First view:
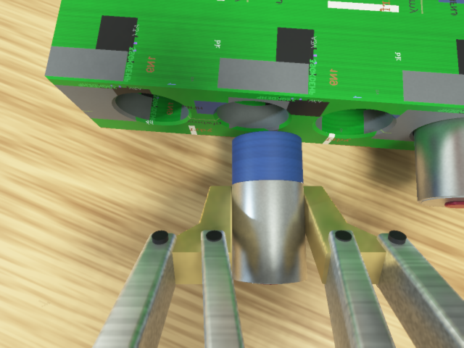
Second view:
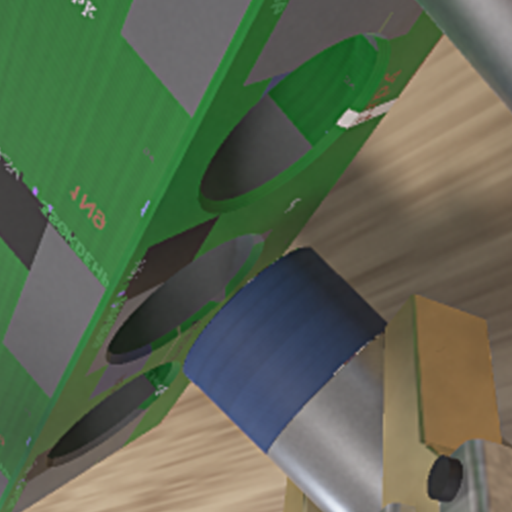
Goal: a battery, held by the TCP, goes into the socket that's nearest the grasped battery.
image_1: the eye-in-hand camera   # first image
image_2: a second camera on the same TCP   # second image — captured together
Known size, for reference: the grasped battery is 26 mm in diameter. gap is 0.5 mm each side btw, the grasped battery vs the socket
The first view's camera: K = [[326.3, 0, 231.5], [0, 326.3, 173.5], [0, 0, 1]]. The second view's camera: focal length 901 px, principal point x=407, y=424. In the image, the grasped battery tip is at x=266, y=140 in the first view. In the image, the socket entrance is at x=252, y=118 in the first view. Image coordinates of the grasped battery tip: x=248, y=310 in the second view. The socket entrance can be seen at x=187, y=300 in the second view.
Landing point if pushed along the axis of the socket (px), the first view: x=267, y=121
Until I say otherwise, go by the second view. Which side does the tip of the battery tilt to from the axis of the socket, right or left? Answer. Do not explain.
Left
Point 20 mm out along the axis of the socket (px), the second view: x=274, y=403
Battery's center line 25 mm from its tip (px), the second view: x=370, y=431
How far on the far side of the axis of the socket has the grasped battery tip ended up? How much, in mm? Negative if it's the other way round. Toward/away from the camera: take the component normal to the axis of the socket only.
-3.0
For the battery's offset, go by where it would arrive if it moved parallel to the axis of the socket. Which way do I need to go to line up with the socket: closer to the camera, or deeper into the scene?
Deeper into the scene.
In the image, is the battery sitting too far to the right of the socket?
Yes
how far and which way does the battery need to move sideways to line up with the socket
5.9 mm left
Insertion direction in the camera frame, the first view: [0.08, -0.97, 0.22]
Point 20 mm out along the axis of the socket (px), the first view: x=248, y=170
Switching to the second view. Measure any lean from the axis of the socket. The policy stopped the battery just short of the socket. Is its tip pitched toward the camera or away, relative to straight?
Its tip is pitched away from the camera.
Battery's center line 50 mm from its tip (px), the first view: x=269, y=278
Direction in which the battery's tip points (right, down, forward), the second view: [-0.71, -0.70, 0.02]
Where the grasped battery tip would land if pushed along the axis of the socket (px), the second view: x=214, y=271
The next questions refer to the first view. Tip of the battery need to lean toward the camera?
No
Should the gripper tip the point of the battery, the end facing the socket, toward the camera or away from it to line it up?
Away from it
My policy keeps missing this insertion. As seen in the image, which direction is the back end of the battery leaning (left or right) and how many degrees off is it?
Right, 4 degrees
